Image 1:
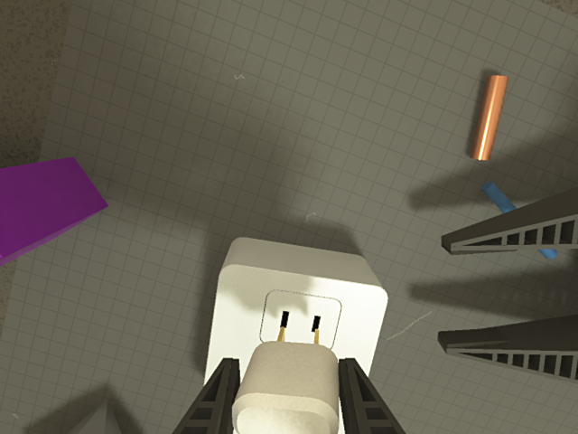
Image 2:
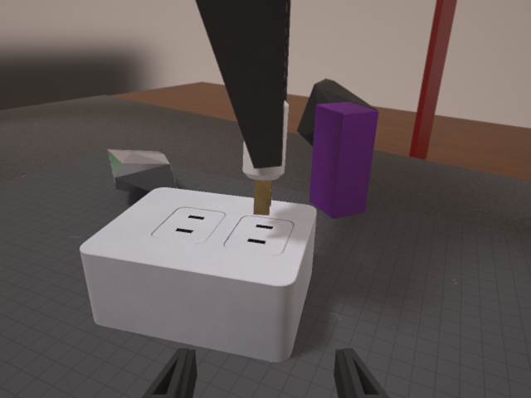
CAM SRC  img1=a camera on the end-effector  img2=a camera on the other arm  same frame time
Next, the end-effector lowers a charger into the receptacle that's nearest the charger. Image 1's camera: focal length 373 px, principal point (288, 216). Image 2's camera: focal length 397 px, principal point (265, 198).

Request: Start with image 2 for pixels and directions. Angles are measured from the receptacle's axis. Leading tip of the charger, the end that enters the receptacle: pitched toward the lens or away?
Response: Toward the lens
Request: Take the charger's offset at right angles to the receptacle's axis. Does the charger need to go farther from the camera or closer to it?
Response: Closer to the camera, by 0.7 mm.
